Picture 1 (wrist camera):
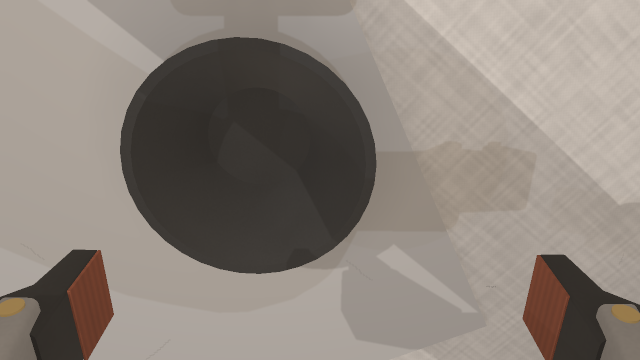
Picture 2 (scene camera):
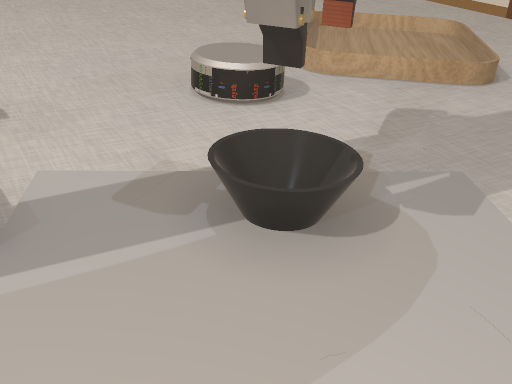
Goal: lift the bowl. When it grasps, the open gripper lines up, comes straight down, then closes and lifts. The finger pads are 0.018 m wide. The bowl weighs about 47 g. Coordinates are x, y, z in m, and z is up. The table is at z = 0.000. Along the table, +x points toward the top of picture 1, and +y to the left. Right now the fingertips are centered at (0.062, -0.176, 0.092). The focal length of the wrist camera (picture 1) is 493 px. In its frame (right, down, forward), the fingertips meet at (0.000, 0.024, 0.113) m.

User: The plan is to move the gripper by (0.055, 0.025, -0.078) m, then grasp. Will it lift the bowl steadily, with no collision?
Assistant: No

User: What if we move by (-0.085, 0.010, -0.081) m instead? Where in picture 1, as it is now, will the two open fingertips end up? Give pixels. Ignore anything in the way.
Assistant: (191, 327) and (406, 330)

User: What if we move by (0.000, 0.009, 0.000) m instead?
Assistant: (70, 284) and (491, 288)

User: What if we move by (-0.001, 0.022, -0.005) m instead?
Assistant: (25, 274) and (428, 278)

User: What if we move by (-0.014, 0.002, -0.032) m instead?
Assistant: (153, 255) and (475, 258)

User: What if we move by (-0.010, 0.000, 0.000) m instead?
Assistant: (115, 316) and (522, 320)
